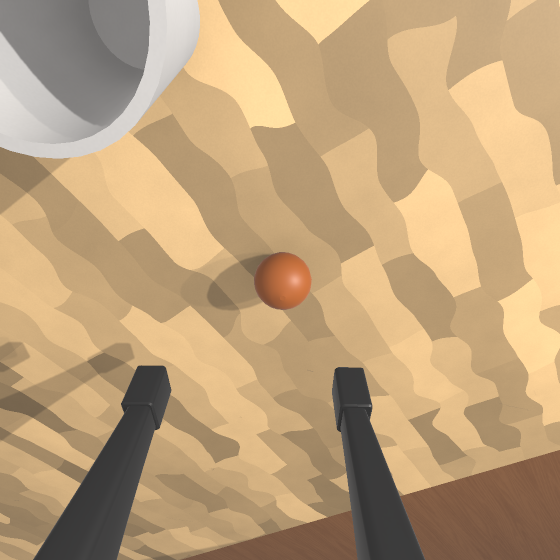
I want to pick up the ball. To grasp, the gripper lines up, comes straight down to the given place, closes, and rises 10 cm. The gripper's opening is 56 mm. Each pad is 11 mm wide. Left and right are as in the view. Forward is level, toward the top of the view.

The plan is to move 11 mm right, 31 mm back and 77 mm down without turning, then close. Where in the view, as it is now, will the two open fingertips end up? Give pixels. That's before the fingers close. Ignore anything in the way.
[234, 308] and [333, 309]

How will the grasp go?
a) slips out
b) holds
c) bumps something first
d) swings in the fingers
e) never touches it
a

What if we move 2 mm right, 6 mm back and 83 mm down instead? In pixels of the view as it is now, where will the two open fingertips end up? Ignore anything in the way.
[215, 266] and [319, 267]

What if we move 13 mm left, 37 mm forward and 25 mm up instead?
[57, 354] and [300, 357]

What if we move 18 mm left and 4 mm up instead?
[114, 386] and [281, 388]

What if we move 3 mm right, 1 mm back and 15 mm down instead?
[187, 348] and [335, 349]
